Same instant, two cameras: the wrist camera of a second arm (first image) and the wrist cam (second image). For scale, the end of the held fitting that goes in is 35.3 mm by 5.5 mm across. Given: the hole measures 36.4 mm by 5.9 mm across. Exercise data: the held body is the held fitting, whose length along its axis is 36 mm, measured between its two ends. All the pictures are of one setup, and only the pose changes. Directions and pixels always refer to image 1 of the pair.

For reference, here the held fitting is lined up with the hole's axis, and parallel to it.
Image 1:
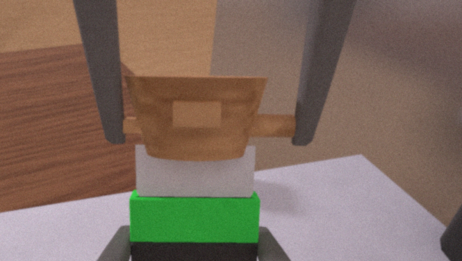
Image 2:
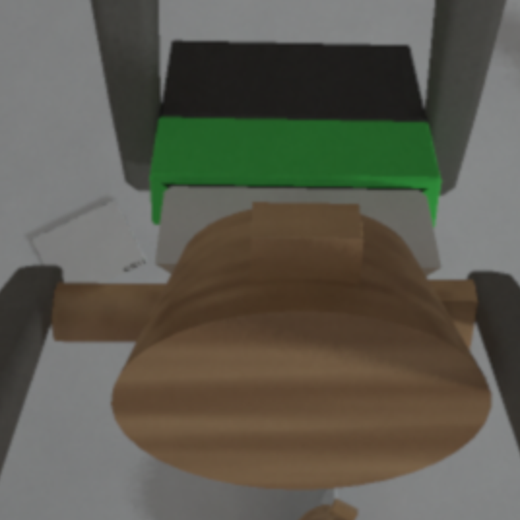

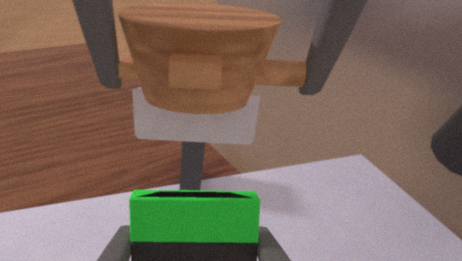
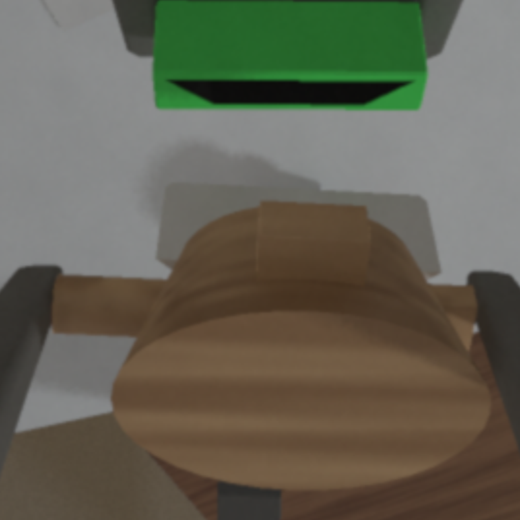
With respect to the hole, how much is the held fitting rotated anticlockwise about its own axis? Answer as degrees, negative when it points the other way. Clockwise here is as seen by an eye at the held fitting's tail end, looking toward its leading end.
-3
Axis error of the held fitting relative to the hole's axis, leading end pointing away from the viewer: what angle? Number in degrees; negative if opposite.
+20
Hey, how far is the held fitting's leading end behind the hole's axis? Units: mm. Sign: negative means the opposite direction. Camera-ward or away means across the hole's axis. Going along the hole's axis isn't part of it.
+2.3
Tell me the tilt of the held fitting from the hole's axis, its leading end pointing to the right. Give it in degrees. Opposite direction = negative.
-1
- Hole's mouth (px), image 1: (194, 194)
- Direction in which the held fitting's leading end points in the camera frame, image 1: [-0.03, 0.83, 0.56]

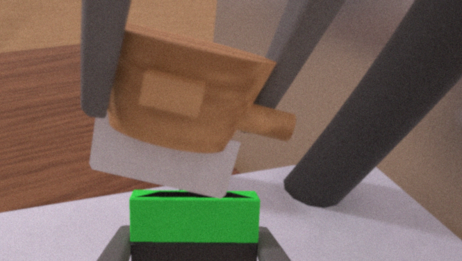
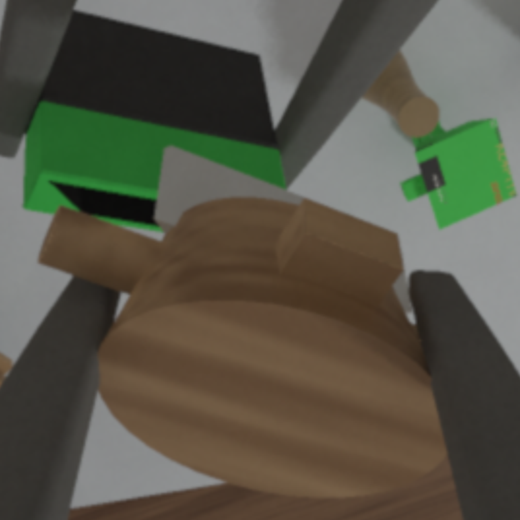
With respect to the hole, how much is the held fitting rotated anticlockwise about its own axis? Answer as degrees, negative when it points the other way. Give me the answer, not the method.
-2
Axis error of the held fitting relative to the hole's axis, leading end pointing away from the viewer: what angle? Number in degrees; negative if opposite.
+9
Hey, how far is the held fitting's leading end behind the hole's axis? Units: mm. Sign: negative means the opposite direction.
-16.4
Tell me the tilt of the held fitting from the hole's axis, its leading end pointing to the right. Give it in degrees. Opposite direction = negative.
-12
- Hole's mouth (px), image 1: (194, 194)
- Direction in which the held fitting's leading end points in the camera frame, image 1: [-0.22, 0.90, 0.37]

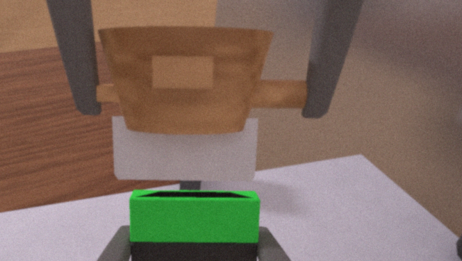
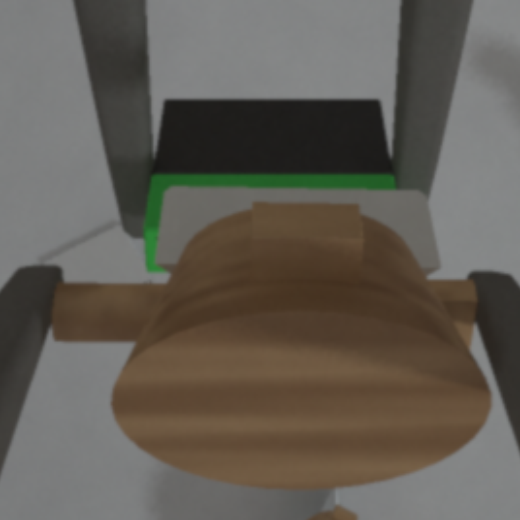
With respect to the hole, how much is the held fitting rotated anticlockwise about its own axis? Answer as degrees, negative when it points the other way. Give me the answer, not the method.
-1
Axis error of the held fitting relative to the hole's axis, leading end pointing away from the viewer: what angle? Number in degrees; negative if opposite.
0
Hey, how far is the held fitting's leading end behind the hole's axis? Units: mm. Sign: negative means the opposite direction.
-17.5
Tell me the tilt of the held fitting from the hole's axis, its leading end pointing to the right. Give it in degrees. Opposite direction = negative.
0
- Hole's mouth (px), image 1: (194, 194)
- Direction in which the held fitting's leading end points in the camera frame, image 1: [-0.01, 0.97, 0.24]
